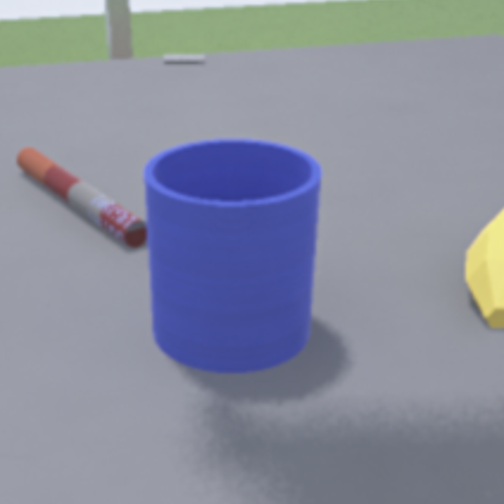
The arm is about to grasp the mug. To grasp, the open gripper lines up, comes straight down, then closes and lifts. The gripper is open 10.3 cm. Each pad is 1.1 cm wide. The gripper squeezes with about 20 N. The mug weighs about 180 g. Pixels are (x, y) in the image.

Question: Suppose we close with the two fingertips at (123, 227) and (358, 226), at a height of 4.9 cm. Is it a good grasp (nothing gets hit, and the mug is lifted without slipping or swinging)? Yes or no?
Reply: Yes
